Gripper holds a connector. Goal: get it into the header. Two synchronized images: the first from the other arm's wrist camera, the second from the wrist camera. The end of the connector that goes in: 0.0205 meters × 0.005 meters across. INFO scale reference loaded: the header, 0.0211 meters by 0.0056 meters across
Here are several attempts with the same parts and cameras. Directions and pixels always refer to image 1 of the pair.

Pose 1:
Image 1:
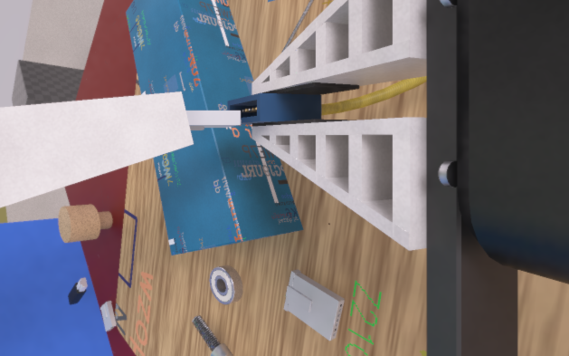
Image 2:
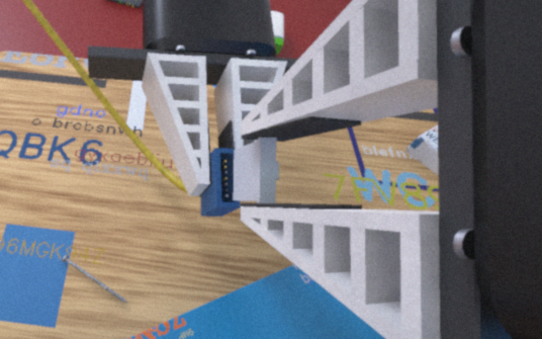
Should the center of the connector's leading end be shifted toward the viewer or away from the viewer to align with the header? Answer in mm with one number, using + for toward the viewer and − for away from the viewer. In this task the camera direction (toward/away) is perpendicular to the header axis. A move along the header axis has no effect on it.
-0.3

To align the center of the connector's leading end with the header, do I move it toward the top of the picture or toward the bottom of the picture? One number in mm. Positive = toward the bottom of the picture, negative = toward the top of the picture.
-3.6

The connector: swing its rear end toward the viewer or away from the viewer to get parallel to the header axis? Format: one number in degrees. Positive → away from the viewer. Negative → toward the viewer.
-12

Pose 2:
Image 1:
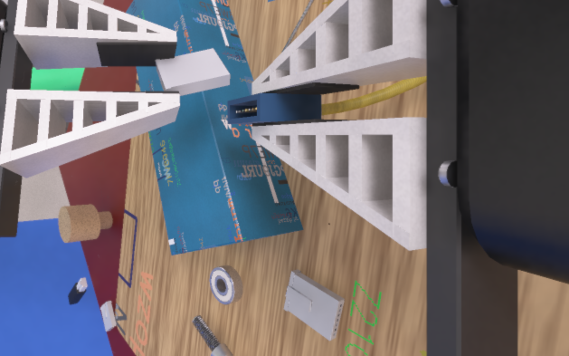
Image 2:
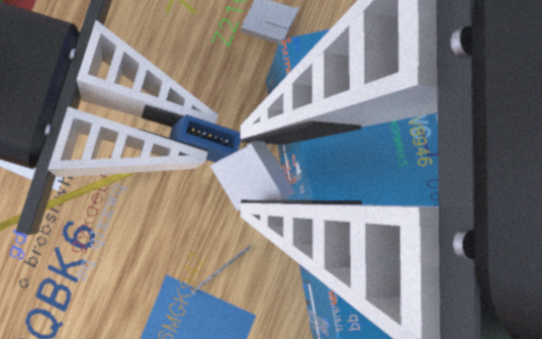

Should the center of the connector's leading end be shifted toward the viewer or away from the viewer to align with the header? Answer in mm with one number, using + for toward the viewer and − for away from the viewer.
13.8

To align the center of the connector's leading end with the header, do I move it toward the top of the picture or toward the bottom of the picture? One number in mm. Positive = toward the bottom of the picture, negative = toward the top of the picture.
16.9

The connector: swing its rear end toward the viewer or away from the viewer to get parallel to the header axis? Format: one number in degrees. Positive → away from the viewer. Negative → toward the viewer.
-8

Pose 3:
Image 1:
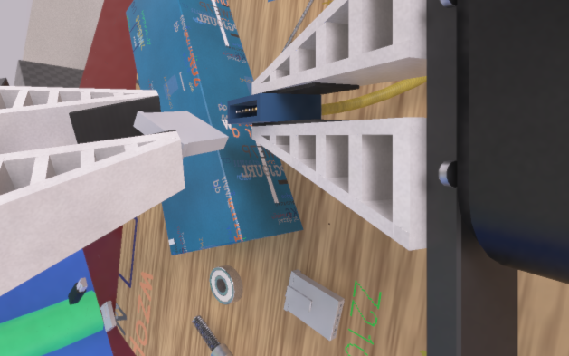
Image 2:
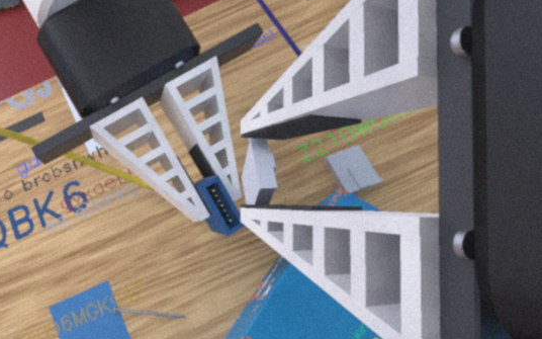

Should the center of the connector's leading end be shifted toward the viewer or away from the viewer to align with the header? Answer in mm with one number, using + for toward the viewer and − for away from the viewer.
0.1

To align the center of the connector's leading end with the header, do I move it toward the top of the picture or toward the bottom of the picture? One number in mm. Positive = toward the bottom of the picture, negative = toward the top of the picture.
-7.3

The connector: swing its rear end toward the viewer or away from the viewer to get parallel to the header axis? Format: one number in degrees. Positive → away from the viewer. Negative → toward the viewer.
33

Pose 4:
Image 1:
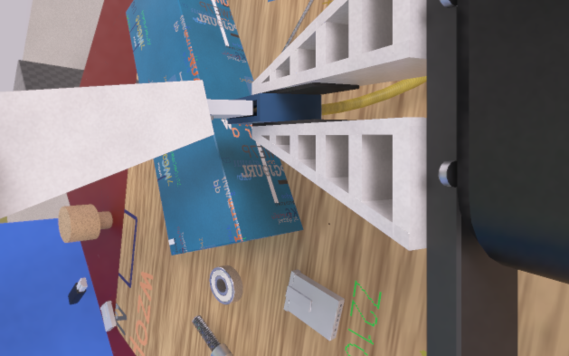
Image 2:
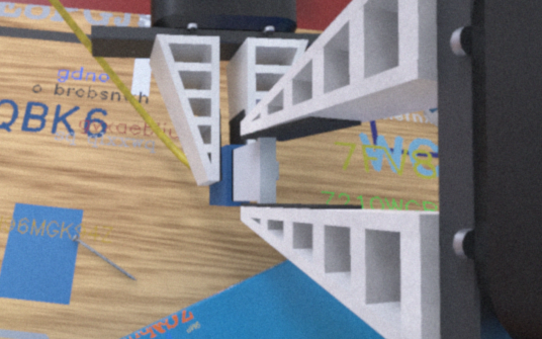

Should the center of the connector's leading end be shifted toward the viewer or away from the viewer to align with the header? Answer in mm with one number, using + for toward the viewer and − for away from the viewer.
0.0

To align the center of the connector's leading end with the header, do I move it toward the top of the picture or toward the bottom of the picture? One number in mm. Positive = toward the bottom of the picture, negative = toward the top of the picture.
0.0

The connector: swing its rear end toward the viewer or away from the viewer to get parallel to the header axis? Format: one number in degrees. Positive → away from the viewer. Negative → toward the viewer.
0

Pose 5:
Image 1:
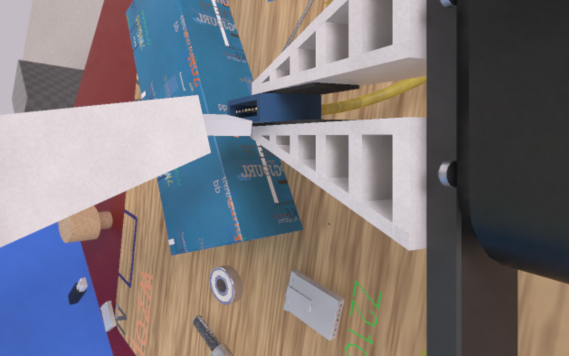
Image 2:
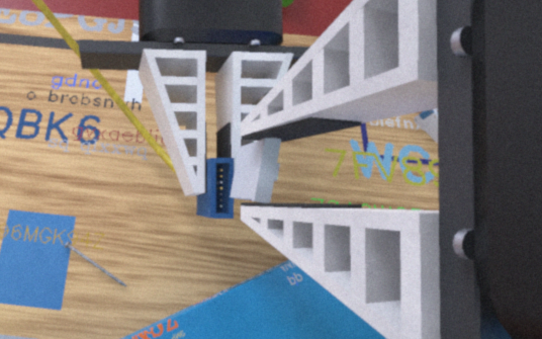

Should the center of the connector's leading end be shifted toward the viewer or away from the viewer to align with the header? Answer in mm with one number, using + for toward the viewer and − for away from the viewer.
-6.3

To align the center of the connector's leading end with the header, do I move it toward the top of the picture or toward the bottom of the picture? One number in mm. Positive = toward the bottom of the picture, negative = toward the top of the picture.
-5.2

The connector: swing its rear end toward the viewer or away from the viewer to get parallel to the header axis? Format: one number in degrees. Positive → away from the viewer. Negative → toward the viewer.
-1
